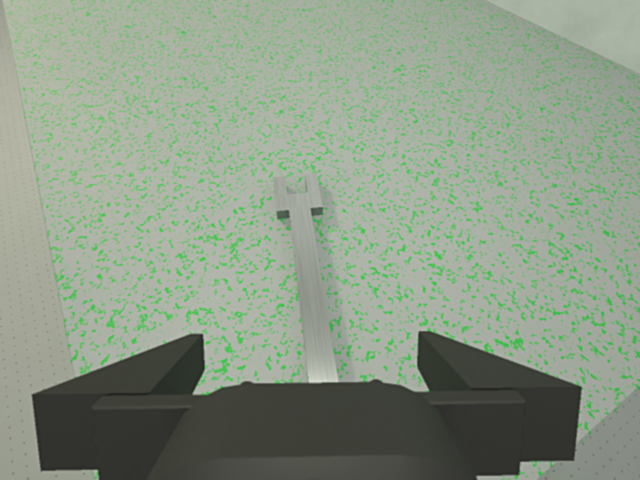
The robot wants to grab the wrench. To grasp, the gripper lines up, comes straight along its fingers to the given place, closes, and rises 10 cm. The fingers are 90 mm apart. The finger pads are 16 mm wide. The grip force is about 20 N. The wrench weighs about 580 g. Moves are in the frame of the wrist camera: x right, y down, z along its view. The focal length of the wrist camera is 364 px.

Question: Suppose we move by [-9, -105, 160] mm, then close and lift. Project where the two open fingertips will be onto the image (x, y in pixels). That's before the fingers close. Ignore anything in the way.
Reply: [253, 171] and [358, 171]

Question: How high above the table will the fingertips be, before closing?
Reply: 66 mm

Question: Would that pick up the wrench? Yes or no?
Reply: No
